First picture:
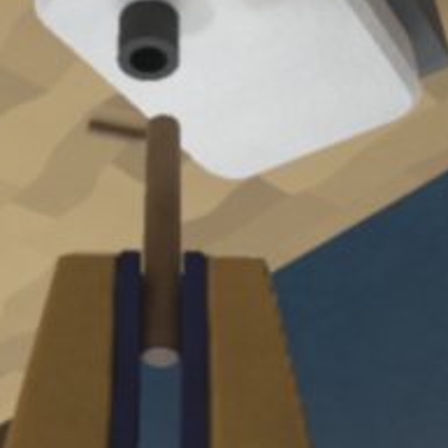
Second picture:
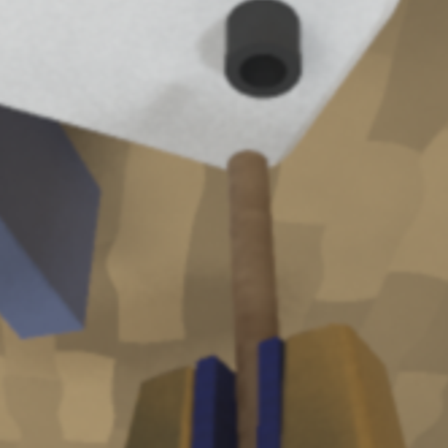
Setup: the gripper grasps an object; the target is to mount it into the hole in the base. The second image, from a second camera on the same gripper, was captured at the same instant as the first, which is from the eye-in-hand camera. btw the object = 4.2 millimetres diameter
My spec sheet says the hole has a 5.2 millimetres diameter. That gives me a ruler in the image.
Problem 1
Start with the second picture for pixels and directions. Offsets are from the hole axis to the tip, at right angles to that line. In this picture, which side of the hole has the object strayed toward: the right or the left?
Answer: It has strayed toward the left.

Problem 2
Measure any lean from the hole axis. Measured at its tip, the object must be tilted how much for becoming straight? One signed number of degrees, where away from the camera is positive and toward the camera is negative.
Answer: +6°

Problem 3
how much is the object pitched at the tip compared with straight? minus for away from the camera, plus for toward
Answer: +6°

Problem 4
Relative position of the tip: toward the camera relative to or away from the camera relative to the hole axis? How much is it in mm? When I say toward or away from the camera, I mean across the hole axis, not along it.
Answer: Away, 1.5 mm
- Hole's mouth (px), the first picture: [148, 60]
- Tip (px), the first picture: [163, 124]
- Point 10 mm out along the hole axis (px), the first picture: [147, 117]
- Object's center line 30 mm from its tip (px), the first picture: [161, 326]
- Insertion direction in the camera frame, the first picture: [0.03, -0.85, 0.53]
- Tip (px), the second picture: [247, 160]
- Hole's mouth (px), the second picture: [263, 71]
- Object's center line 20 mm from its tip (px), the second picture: [256, 335]
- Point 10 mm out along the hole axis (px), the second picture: [262, 138]
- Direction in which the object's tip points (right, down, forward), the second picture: [-0.03, -0.90, 0.44]
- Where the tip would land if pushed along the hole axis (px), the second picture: [248, 81]
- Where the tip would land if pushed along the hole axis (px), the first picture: [164, 57]
